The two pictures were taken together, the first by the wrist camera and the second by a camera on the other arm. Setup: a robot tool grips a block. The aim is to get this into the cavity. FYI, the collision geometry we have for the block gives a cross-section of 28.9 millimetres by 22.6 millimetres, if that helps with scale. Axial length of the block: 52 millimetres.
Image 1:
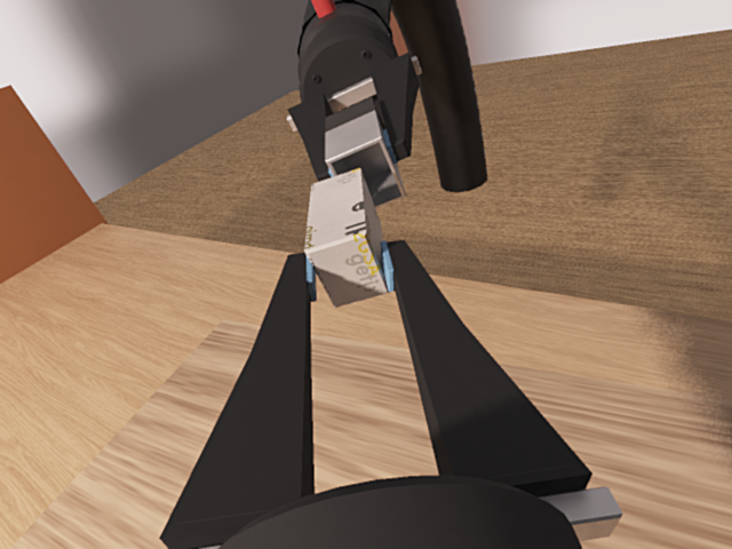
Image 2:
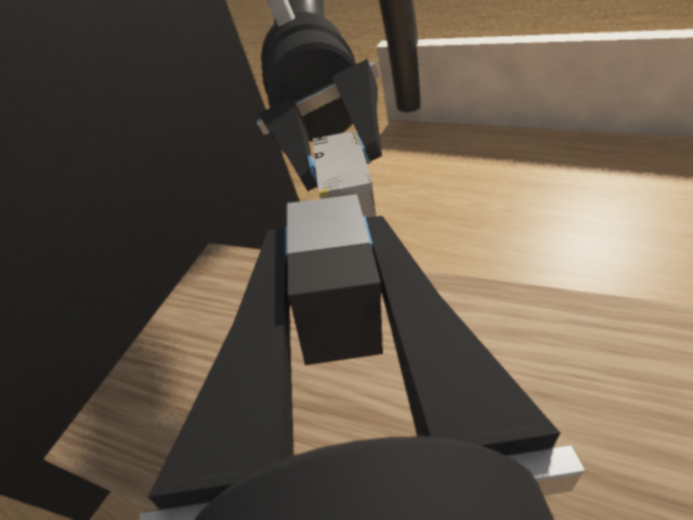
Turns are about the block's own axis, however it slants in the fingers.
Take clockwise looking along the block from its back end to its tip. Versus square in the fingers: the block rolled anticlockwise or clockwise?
anticlockwise

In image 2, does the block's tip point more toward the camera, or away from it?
toward

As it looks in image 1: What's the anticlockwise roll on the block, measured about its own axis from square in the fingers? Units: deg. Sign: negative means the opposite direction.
14

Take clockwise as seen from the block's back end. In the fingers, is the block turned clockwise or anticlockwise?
anticlockwise
